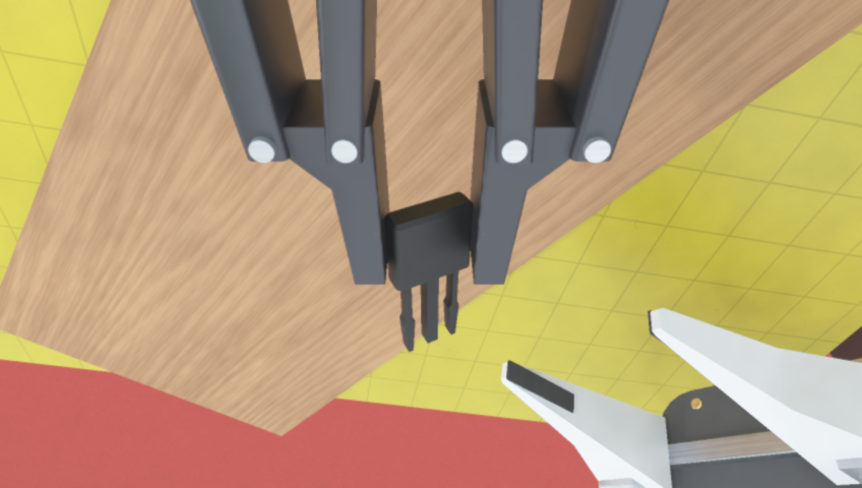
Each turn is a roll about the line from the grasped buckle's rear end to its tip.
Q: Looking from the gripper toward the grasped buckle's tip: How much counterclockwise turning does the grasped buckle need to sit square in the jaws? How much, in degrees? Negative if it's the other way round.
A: -27
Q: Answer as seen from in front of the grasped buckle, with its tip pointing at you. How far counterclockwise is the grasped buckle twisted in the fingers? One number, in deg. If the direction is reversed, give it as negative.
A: -27
